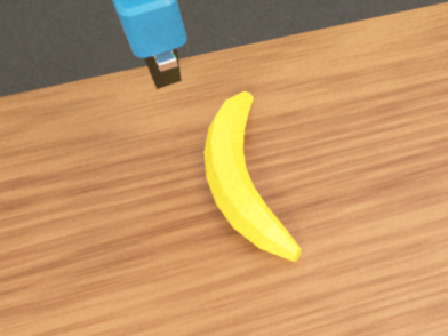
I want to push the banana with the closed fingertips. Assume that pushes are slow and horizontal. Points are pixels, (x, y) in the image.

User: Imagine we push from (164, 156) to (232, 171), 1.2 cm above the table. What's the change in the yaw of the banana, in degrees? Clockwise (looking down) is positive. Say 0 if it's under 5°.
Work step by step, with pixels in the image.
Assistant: In the image, it goes mostly right.
The center of mass is at (236, 171).
The push's line passes through the center of mass.
Pushing right, through the center of mass, slides it with almost no turn.
Answer: 0
